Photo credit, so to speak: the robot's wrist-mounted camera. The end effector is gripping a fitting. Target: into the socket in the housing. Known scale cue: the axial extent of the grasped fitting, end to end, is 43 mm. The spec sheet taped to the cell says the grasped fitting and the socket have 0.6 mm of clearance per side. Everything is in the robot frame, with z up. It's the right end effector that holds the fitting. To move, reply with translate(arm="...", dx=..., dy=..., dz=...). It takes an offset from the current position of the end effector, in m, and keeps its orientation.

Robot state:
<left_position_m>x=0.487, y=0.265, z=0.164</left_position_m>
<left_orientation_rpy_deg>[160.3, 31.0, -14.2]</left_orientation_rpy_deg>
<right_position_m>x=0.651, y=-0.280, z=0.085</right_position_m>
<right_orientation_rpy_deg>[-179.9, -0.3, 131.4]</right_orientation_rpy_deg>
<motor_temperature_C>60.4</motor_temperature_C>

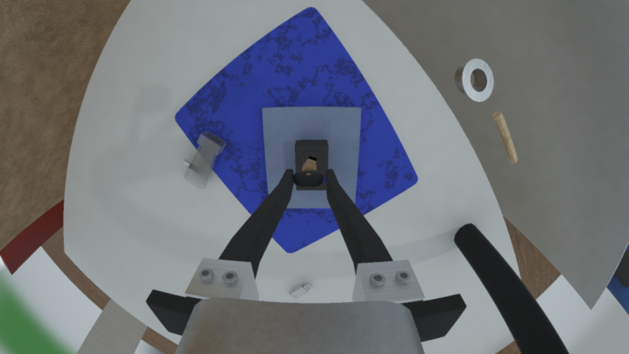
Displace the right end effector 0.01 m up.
translate(arm="right", dx=0.000, dy=0.000, dz=0.010)
